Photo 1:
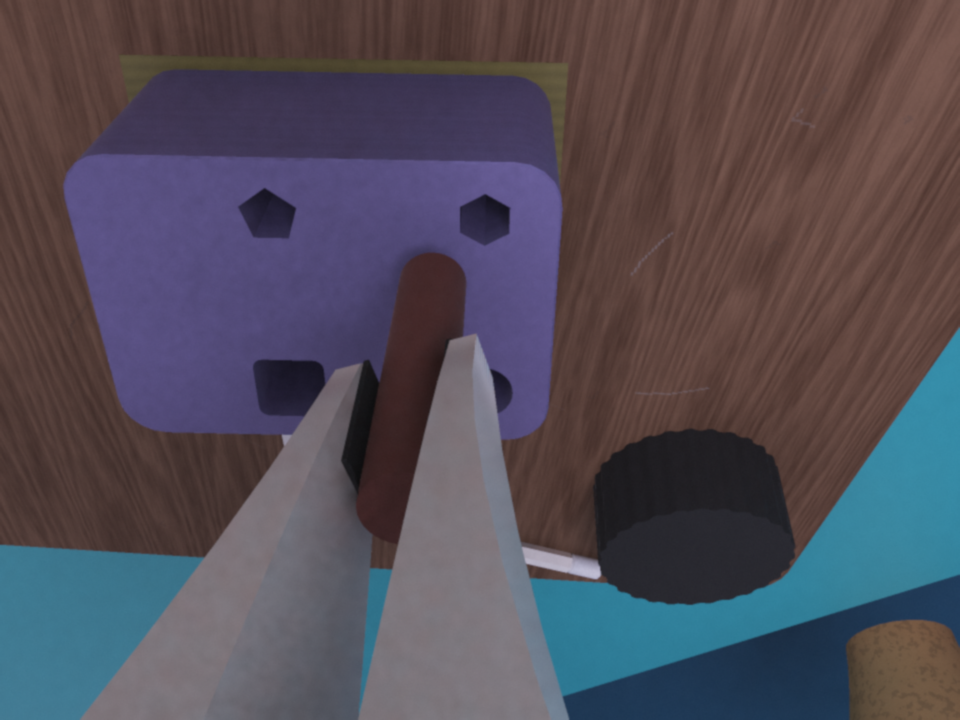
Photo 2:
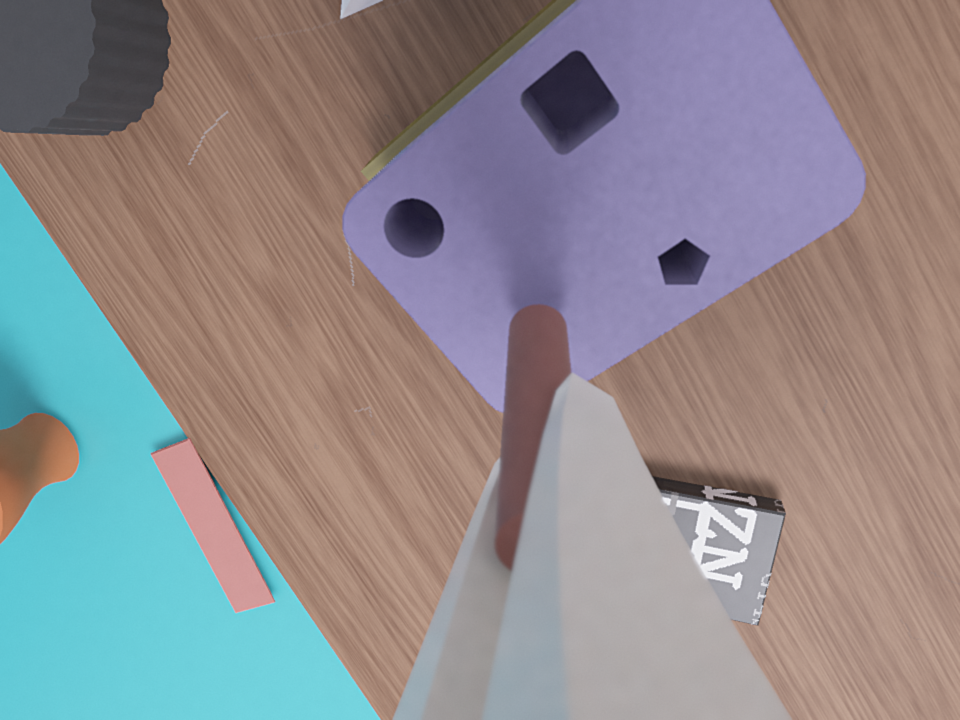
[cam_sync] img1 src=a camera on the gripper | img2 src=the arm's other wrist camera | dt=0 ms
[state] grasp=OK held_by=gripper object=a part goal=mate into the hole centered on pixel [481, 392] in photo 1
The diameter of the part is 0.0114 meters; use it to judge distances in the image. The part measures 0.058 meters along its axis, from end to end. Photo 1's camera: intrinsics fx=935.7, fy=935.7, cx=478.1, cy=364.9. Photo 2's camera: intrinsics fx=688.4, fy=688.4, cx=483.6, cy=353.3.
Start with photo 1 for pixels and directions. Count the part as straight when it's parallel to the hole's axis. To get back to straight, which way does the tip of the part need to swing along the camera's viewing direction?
Toward the camera
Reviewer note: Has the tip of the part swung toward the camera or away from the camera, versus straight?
The tip has swung 3° away from the camera.
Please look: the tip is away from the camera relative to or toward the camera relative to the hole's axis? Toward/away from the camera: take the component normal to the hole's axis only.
Toward
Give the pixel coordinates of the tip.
(433, 282)
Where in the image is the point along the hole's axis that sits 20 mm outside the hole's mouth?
(479, 461)
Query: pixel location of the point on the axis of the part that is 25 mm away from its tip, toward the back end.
(422, 361)
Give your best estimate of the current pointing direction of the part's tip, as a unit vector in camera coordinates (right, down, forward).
[0.02, -0.54, 0.84]
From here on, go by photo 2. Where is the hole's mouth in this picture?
(413, 228)
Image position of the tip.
(537, 330)
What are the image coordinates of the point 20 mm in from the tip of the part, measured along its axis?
(538, 384)
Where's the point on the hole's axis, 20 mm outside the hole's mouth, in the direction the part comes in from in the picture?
(392, 262)
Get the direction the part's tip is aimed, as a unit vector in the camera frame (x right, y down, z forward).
[0.06, -0.48, 0.87]
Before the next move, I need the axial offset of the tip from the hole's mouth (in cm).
0.77 cm
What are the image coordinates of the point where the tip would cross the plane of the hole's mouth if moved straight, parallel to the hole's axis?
(538, 314)
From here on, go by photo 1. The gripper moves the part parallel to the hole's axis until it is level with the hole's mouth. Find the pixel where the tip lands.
(435, 260)
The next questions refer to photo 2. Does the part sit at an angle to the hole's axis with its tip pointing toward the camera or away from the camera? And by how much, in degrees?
Toward, 2 degrees
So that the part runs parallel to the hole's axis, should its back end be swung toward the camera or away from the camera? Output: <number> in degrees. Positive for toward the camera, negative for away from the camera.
+2
